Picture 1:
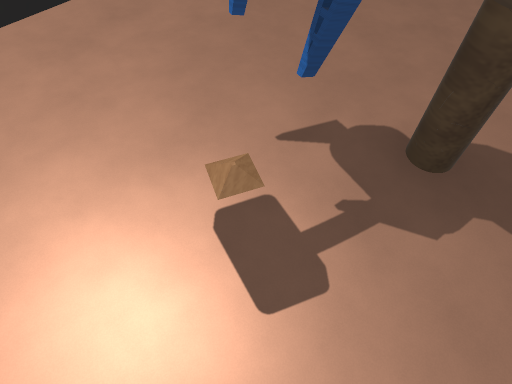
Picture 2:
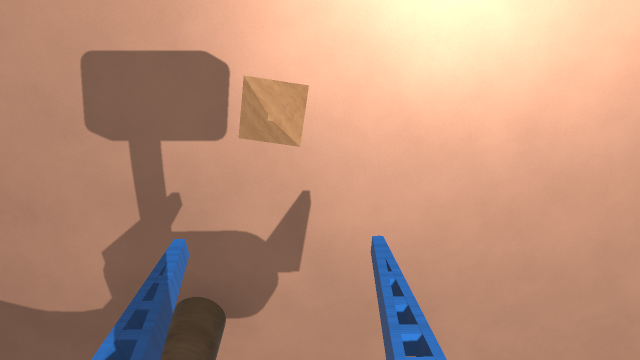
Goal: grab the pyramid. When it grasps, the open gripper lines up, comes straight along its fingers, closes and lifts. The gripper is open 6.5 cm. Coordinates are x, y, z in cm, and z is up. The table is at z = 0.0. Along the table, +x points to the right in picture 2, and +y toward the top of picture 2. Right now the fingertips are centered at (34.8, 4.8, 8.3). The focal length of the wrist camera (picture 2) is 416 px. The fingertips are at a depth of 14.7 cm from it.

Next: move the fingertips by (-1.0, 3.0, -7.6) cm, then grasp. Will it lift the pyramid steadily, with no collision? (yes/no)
no
